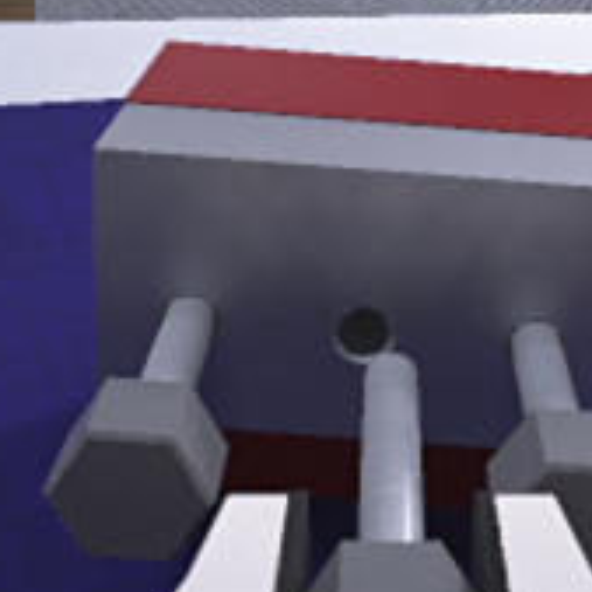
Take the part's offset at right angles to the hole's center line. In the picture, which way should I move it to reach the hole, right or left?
left

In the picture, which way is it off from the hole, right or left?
right
